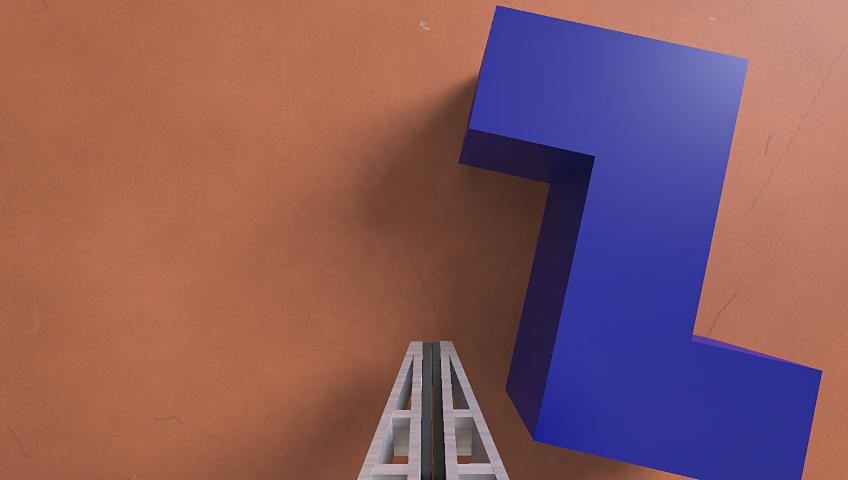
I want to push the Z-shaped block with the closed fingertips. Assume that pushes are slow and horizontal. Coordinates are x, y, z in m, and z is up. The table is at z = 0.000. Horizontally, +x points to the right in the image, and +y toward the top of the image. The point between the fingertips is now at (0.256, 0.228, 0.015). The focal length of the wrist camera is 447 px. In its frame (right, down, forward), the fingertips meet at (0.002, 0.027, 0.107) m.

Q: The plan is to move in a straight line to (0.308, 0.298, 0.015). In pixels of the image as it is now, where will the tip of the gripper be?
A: (643, 62)

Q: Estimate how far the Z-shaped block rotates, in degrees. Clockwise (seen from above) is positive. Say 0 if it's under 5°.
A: 25
